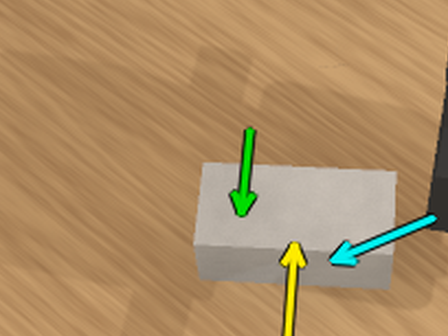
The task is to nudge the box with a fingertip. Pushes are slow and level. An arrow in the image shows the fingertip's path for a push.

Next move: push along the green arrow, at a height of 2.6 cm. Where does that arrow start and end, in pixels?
From (250, 131) to (241, 212)

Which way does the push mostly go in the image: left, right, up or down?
down

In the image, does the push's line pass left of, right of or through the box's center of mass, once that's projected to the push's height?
Left of it

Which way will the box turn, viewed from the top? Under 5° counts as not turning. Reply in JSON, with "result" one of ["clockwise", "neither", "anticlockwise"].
{"result": "anticlockwise"}
